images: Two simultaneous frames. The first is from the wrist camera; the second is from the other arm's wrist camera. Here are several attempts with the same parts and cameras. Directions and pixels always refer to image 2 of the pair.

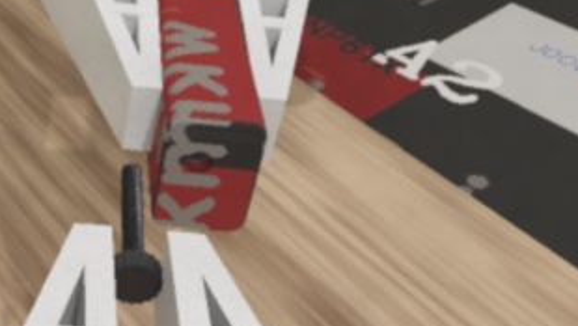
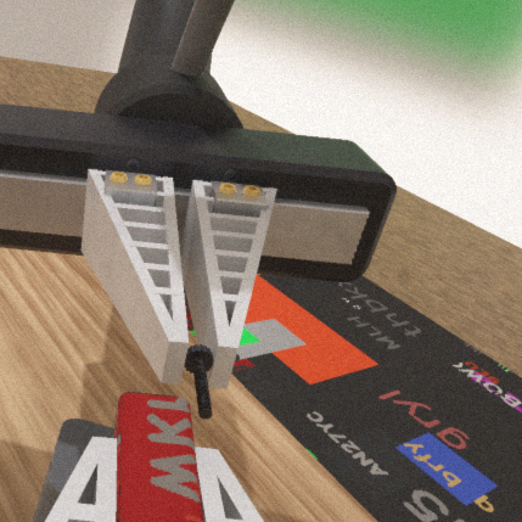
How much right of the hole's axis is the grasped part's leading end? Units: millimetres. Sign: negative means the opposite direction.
+9.9
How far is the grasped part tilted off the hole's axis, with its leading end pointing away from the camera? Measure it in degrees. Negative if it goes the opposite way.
-0.8

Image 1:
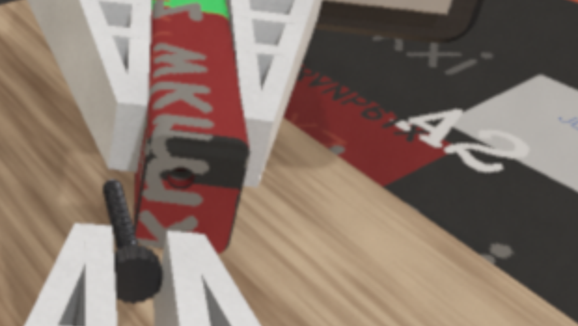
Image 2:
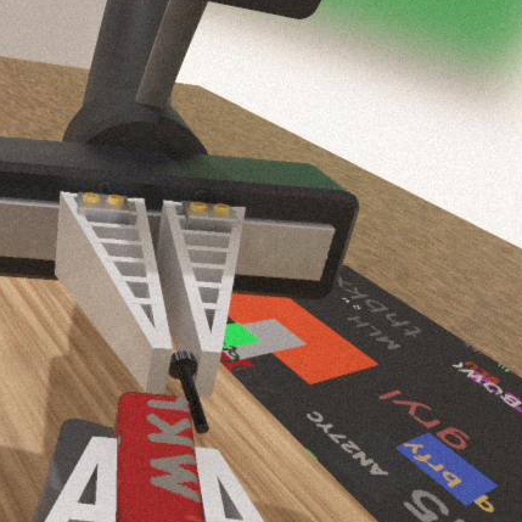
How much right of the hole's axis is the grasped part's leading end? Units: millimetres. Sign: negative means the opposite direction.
+9.0
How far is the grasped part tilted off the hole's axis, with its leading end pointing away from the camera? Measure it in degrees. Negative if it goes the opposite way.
+7.2

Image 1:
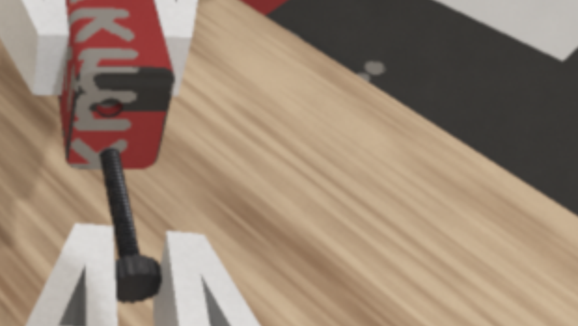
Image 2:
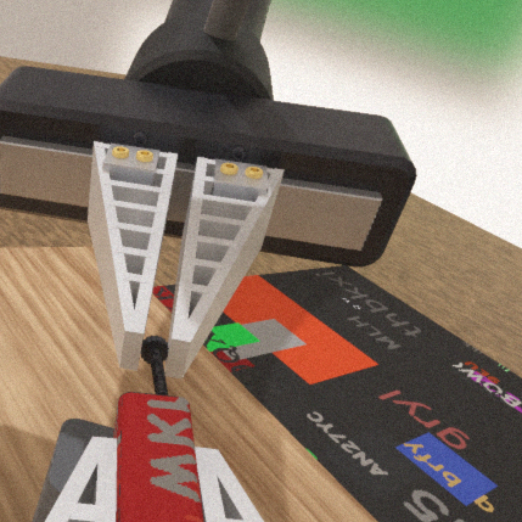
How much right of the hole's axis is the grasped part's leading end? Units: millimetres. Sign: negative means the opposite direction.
+1.0
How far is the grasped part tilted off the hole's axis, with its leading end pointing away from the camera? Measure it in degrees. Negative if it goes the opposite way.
-4.1
